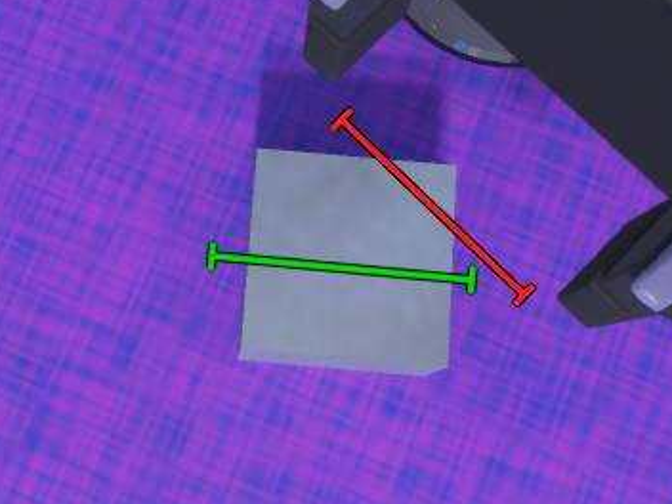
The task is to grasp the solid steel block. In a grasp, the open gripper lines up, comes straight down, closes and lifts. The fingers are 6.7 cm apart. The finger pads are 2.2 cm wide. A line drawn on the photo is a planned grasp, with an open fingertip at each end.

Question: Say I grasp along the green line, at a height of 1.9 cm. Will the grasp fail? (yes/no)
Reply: no
